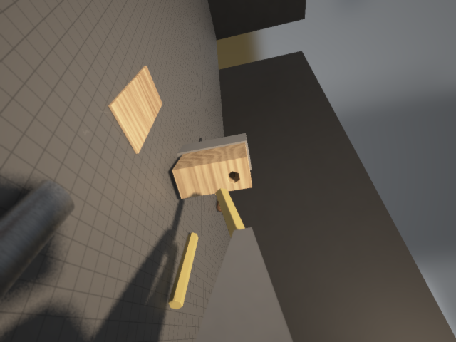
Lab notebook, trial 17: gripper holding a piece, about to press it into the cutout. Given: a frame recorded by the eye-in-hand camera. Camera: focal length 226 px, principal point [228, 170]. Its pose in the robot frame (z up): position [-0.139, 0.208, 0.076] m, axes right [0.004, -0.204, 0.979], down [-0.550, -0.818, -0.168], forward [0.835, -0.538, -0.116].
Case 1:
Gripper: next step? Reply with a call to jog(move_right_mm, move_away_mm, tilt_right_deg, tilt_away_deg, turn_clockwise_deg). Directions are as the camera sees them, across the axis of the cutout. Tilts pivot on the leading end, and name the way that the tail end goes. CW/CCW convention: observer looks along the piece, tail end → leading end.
jog(8.3, -3.4, -14, 3, 2)
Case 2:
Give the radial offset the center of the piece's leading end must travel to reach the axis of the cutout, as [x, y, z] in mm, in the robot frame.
[0.2, 0.9, 8.9]
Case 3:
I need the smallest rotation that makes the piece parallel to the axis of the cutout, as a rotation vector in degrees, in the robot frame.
[-3, -14, -1]
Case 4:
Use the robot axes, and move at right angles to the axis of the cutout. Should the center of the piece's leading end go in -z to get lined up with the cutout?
no
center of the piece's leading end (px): [221, 193]
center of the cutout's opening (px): [233, 177]
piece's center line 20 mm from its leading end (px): [227, 206]
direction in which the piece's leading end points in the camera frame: [-0.21, -0.37, 0.91]
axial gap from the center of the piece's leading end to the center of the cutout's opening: 24.0 mm
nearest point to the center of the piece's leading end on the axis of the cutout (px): [232, 190]
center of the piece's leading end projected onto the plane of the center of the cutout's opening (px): [223, 180]
